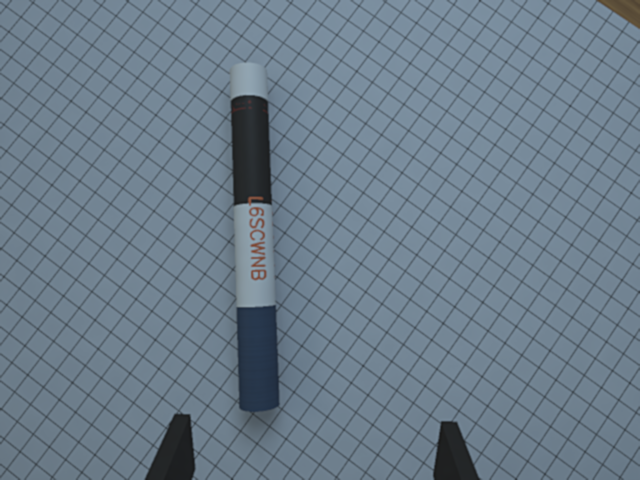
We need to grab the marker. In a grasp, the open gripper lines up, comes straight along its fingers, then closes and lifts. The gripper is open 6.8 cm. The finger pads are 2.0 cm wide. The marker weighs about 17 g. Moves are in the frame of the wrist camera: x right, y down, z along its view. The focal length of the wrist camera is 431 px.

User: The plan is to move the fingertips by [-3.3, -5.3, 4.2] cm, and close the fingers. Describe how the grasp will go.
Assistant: The fingers miss it, and close on air.

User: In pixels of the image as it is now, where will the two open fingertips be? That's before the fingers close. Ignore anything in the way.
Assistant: [140, 247] and [320, 252]

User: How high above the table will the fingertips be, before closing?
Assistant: 2.4 cm
